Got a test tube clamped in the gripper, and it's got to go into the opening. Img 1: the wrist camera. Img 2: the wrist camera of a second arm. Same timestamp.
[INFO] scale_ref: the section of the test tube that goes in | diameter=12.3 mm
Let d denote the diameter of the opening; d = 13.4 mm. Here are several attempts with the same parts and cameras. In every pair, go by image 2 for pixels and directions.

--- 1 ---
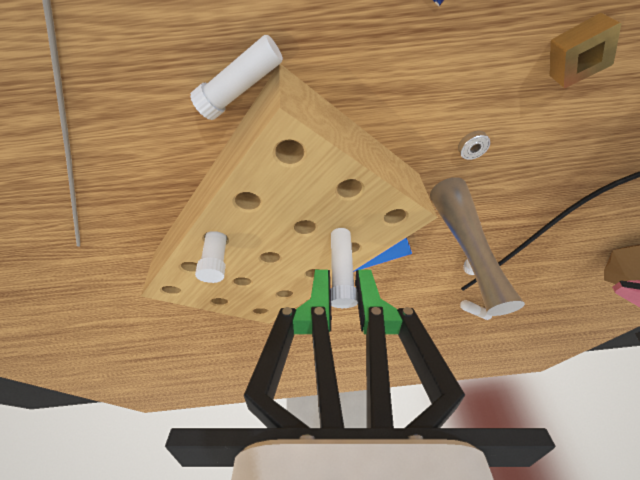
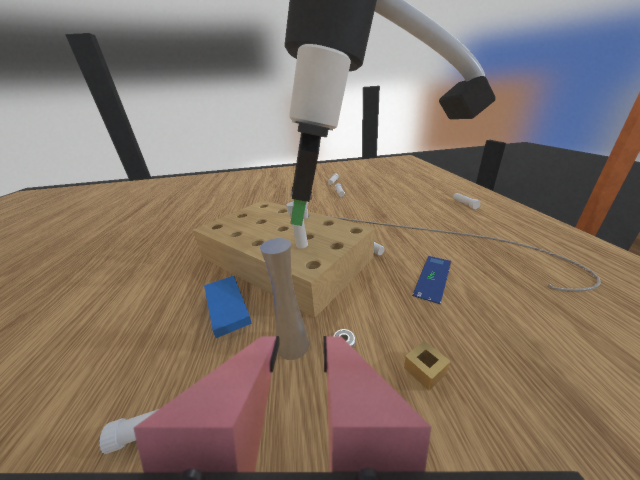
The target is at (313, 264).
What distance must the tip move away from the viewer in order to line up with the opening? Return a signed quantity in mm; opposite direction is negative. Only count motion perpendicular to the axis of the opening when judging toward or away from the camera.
-33.5
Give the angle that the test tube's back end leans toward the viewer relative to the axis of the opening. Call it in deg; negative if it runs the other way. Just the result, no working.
-4.9
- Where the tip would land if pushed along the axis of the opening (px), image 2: (302, 246)
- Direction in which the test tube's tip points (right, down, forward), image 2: [0.14, 0.90, 0.41]
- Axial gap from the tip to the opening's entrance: 0.8 mm

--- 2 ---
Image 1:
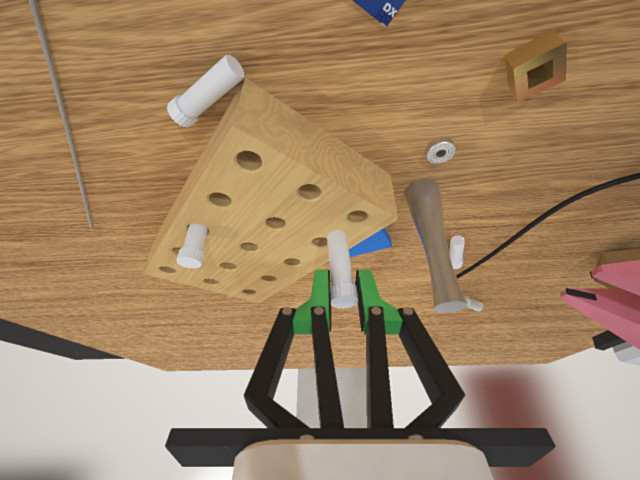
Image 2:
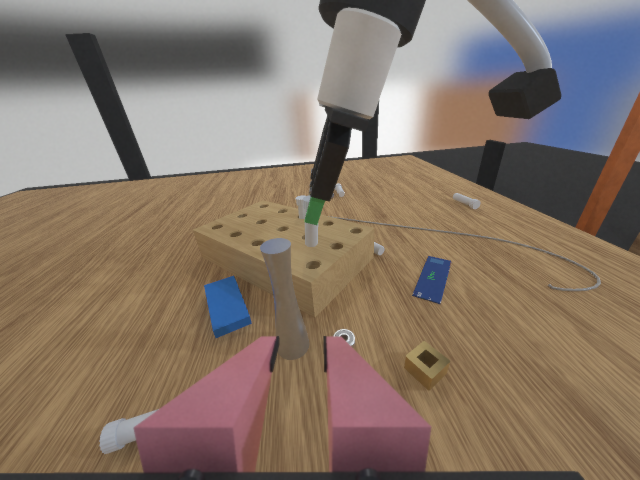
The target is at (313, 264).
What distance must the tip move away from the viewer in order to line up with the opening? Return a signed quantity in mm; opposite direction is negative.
-14.2
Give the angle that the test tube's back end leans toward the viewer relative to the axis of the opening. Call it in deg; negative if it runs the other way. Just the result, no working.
3.7
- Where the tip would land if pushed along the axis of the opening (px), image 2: (312, 255)
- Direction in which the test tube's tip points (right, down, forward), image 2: [-0.03, 0.84, 0.53]
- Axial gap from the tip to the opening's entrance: 13.4 mm
